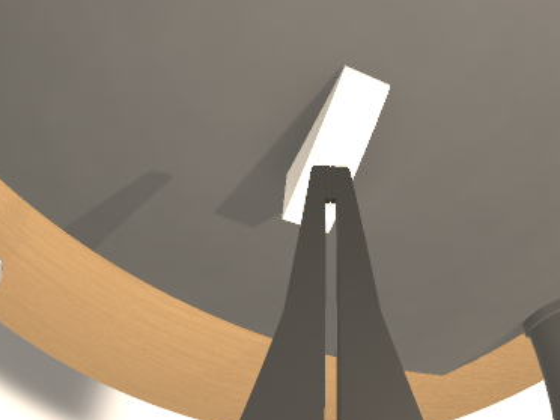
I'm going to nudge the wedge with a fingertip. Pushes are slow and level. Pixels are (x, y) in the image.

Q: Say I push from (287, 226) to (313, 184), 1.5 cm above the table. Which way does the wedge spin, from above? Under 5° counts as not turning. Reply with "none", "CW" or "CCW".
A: none
